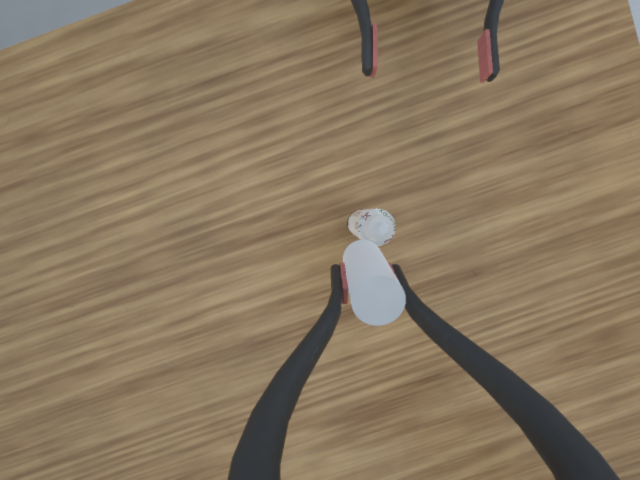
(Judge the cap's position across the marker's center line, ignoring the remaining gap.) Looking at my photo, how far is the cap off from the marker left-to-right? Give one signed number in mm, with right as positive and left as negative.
-9.8 mm
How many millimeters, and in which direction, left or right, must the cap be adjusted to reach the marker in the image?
9.8 mm, right
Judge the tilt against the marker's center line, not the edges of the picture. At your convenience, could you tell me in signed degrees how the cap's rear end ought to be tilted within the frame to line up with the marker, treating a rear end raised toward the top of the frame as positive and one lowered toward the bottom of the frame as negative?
+10°
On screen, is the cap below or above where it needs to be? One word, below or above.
below
